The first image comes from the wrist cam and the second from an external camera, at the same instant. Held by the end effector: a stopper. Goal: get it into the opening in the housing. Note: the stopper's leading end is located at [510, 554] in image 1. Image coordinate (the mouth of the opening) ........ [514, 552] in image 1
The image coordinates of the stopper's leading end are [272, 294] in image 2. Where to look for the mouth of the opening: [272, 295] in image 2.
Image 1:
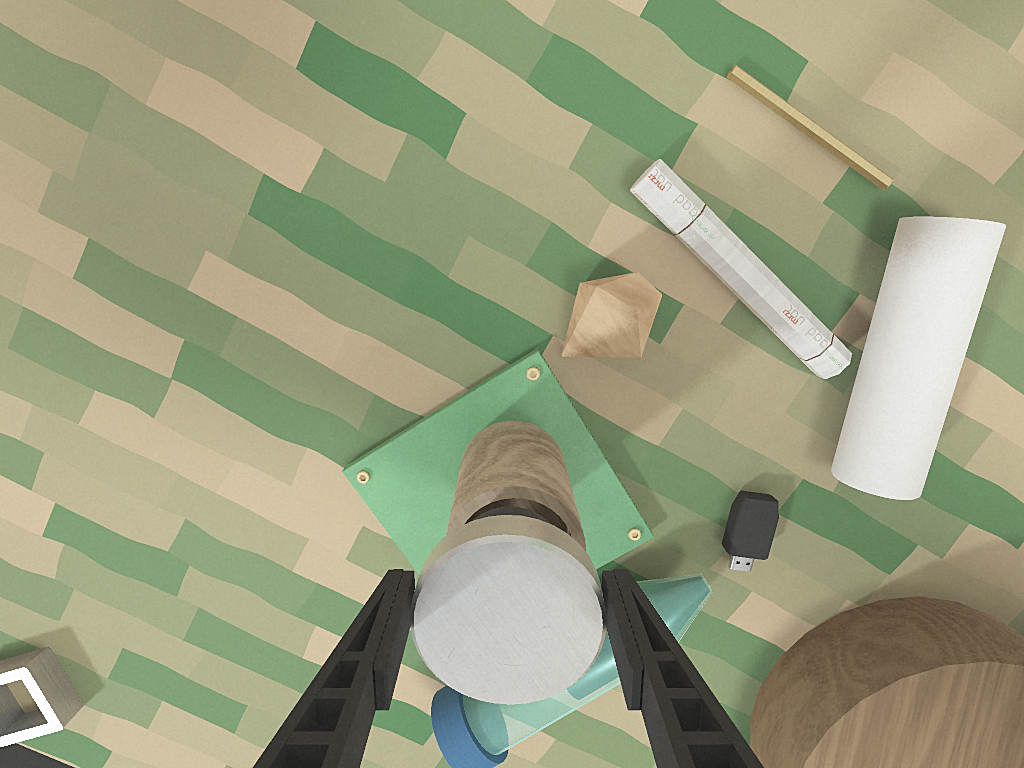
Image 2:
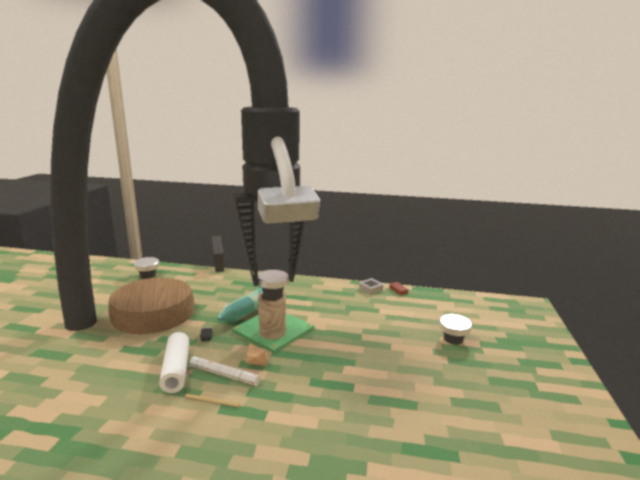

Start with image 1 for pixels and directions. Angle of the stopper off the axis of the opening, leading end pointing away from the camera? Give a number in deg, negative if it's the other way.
-1

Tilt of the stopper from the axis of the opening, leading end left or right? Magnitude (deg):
1 deg right

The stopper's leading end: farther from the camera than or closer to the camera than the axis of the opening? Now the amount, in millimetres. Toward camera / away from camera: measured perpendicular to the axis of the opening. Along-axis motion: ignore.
0.5 mm closer

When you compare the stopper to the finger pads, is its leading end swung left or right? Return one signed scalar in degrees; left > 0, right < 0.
-1

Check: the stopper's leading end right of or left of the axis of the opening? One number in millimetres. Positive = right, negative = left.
-1.1

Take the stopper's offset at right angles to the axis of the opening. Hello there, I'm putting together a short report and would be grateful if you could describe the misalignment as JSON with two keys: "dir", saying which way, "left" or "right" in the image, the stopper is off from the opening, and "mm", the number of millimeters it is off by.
{"dir": "left", "mm": 1.1}

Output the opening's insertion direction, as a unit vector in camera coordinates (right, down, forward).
[0.00, -0.24, 0.97]

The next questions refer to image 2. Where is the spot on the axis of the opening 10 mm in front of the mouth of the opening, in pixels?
[271, 288]

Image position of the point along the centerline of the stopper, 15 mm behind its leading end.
[272, 284]

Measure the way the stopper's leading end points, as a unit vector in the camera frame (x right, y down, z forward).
[-0.04, 0.95, 0.31]

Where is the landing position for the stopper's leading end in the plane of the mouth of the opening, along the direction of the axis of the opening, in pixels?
[272, 295]

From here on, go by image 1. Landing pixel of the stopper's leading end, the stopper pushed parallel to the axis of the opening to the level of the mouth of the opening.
[510, 551]
